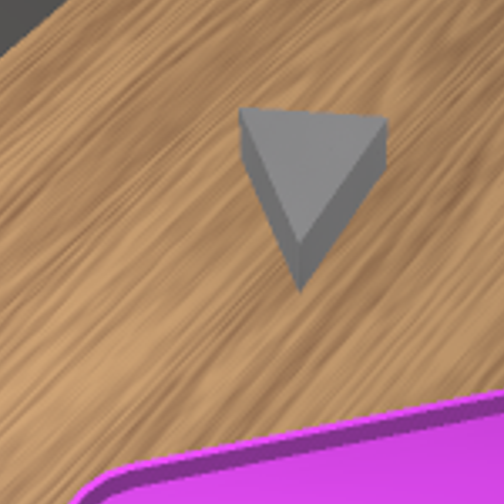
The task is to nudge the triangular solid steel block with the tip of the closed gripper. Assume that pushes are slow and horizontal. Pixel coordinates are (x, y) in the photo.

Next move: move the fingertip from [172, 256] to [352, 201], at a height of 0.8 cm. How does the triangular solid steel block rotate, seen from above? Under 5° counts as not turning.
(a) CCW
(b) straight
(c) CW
a
